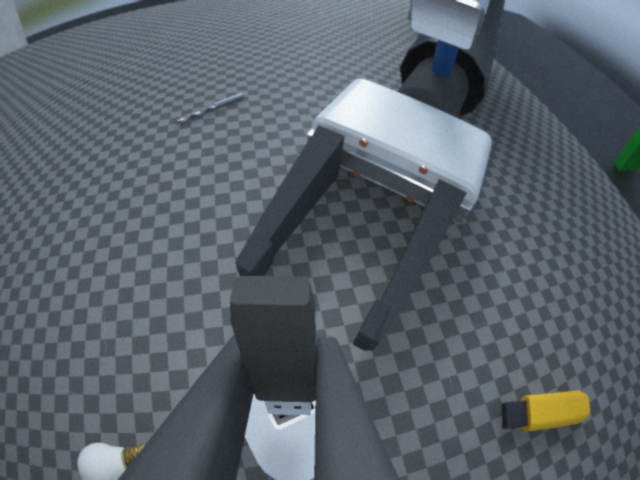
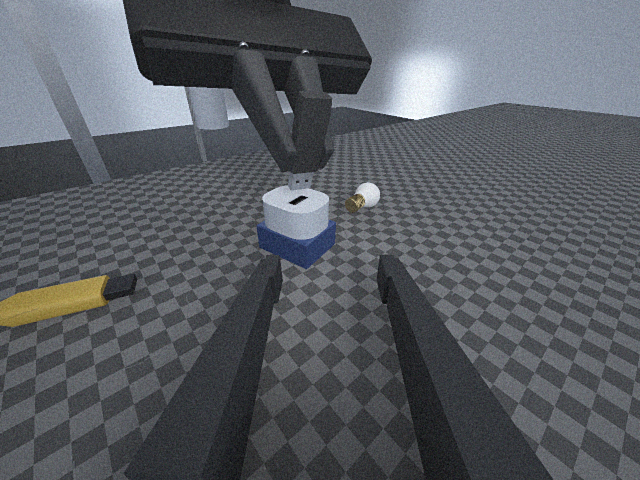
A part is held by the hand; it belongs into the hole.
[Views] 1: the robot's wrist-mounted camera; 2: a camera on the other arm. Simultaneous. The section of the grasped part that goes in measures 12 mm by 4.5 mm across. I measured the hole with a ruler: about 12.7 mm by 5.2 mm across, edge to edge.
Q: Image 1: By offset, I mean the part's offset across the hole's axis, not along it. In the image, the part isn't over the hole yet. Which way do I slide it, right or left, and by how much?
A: Right, 0.8 mm
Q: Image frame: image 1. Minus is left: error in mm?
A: -0.8 mm
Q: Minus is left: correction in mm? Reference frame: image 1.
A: 0.8 mm
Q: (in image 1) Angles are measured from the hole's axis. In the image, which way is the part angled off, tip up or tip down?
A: Tip down
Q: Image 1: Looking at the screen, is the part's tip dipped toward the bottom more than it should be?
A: Yes
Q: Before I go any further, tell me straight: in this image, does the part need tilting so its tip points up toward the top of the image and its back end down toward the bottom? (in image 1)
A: Yes
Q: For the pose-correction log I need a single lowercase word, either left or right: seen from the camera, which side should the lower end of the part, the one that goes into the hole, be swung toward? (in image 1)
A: left
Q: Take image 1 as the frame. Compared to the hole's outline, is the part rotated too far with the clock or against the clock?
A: with
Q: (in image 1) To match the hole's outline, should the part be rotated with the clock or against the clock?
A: against
